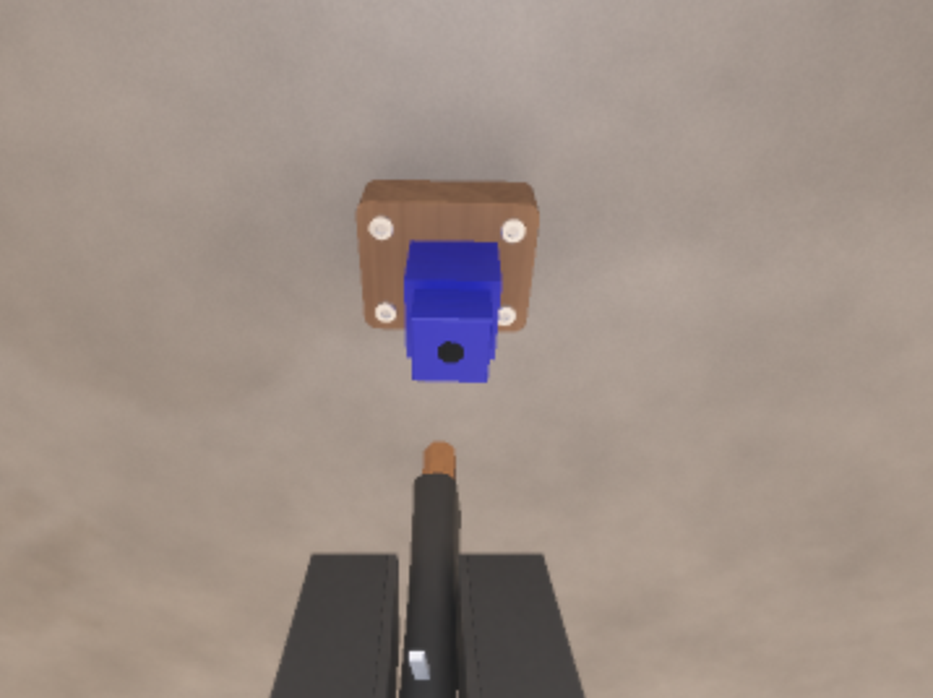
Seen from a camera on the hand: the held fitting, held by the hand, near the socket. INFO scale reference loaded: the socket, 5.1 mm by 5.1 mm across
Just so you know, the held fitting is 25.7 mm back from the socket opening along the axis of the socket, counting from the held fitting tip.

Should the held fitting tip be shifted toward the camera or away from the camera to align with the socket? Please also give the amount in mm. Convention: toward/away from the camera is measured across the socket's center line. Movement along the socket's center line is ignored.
0 mm
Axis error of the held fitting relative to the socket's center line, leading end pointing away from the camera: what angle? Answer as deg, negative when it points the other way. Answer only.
0
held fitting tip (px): (440, 449)
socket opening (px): (450, 352)
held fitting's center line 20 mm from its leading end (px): (435, 566)
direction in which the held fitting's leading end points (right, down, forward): [0.05, -0.62, 0.78]
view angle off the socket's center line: 36°
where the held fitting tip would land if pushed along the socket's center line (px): (444, 350)
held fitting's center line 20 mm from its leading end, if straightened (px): (435, 566)
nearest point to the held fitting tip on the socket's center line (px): (447, 452)
